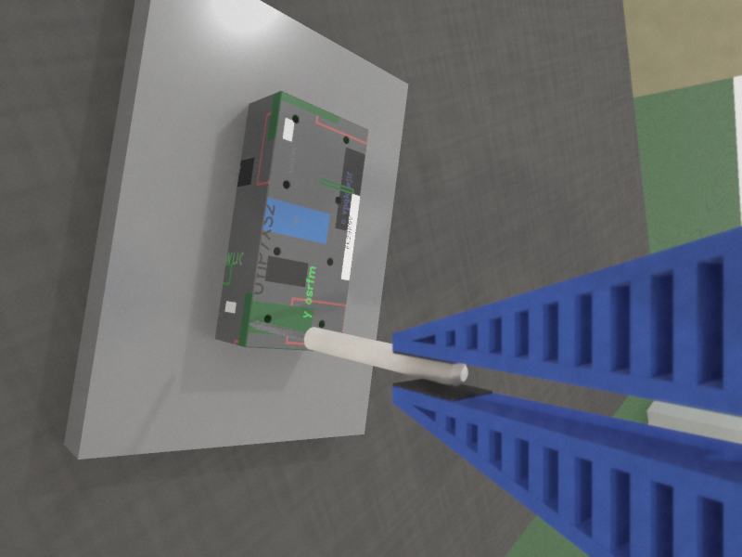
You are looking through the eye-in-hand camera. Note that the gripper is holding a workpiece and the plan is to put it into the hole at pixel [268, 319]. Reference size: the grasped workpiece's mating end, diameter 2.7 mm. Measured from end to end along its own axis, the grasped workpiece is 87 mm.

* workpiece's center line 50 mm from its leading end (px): [353, 347]
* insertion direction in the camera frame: [-0.68, -0.04, 0.74]

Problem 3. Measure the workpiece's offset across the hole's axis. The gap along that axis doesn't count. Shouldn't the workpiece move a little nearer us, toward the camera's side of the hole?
No

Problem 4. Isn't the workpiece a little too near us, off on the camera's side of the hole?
Yes

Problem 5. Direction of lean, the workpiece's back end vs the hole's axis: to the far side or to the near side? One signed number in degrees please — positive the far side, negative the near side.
7

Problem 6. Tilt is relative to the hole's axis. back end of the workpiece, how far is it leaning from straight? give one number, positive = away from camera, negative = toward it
+7°

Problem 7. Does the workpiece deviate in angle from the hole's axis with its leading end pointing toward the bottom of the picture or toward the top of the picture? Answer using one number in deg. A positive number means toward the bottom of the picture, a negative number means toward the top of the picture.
-1
